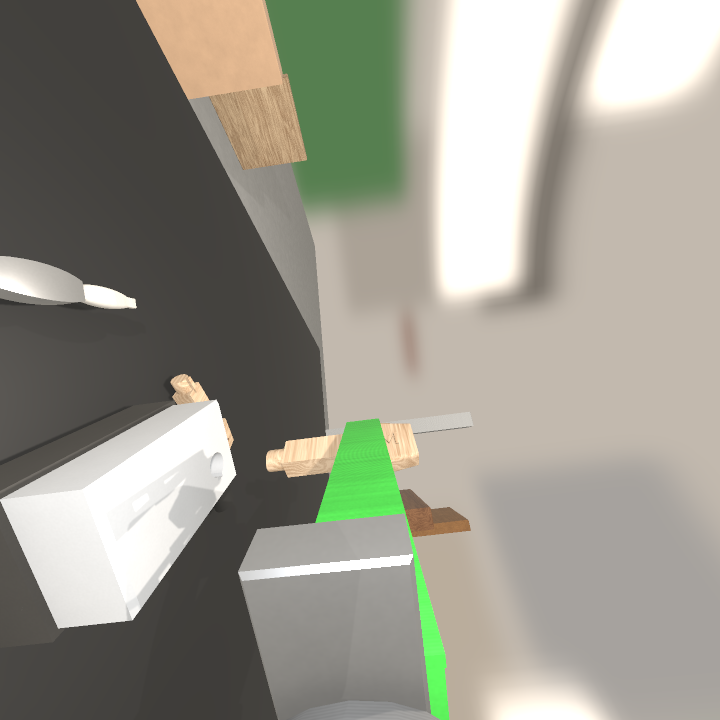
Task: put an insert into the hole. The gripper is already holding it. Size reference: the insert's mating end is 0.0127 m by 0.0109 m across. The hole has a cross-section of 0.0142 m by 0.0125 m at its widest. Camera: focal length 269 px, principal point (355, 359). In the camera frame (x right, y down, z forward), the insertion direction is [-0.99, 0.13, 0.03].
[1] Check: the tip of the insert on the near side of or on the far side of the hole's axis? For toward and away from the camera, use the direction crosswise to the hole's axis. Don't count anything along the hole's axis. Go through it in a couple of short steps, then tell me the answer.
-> Tip at (269, 461), hole at (217, 464)
Gap along the axis ≈ 26.0 mm
Pushed straight in, it lands at (221, 467)
Its miss has a component of 4.7 px to the far side
Scale that way ≈ 1.05 px/mm
Offset = 4.7 / 1.05 = 4.5 mm
So: Far side
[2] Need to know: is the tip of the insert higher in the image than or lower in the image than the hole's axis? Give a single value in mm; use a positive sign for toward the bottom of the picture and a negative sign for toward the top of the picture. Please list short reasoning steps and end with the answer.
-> Tip at (269, 461), hole at (217, 464)
Gap along the axis ≈ 26.0 mm
Pushed straight in, it lands at (221, 467)
Its miss has a component of 2.9 px toward the bottom of the picture
Scale that way ≈ 2.03 px/mm
Offset = 2.9 / 2.03 = 1.4 mm
So: 1.4
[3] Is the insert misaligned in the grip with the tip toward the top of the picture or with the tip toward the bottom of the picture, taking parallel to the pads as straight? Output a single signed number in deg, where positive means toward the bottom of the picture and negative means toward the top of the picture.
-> 0
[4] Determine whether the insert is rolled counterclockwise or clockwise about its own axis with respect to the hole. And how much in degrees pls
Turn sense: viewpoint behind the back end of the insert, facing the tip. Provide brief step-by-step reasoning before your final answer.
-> Across its tip, its midline runs from (267, 469) to (271, 453)
Matched to the hole, that would run from (266, 466) to (272, 455)
So it's rolled about 22° counterclockwise
So: Counterclockwise, 22°
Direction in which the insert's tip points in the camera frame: [-0.99, 0.13, 0.03]
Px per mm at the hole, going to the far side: 1.1
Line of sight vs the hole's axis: 60°
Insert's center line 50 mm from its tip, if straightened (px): (362, 449)
